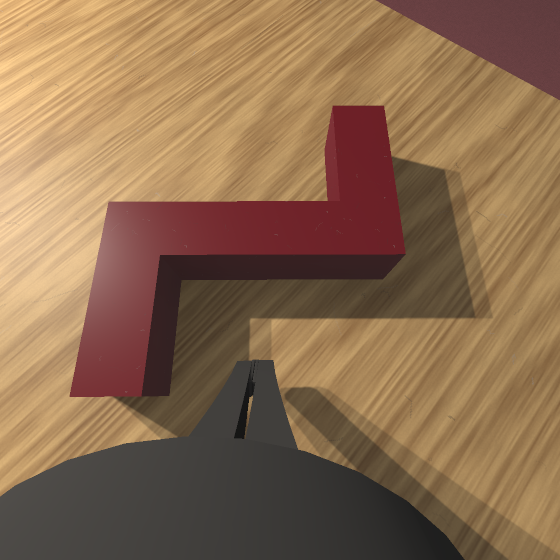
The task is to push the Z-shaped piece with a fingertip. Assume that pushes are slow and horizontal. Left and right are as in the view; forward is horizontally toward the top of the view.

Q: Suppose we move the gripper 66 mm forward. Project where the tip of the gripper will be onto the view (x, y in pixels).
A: (258, 231)

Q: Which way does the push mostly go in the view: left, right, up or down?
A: up

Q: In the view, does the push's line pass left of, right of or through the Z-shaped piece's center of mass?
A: Through it

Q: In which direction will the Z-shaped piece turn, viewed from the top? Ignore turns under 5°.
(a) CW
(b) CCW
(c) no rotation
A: c

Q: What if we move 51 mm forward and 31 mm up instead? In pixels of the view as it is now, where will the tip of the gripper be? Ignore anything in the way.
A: (253, 229)

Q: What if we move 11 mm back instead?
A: (255, 392)
